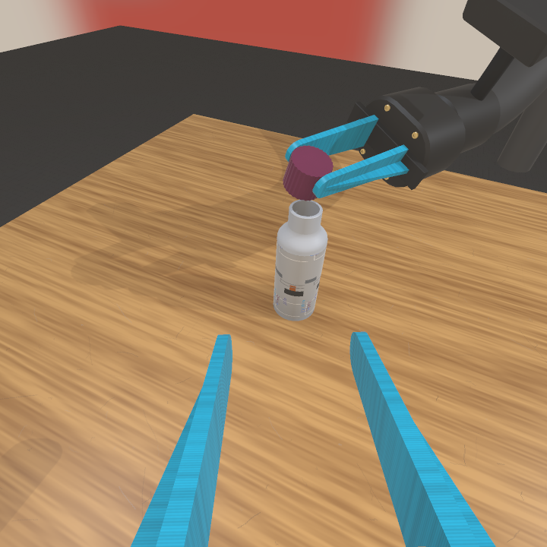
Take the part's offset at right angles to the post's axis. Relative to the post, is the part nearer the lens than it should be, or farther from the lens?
Farther

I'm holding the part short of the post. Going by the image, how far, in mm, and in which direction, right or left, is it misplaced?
4.9 mm, left

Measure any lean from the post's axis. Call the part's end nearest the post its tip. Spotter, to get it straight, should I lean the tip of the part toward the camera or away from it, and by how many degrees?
Toward the camera, 13.2°

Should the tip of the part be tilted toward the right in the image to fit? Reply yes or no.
yes
